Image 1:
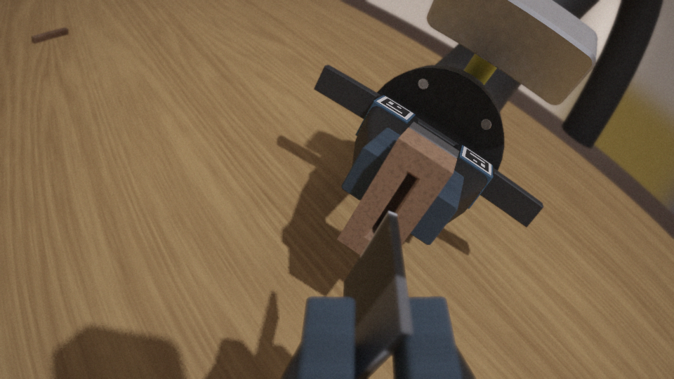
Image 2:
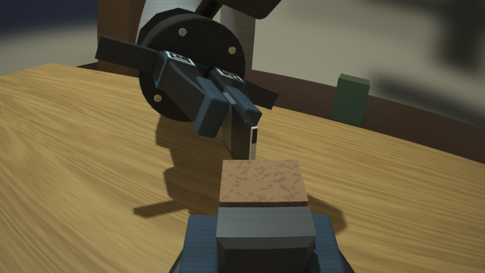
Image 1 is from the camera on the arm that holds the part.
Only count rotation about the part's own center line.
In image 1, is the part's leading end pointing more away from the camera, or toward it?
Away
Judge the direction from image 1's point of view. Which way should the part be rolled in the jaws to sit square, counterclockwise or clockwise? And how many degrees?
Counterclockwise, 23.9°
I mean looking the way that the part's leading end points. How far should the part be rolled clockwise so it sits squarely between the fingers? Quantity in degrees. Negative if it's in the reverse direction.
-23.9
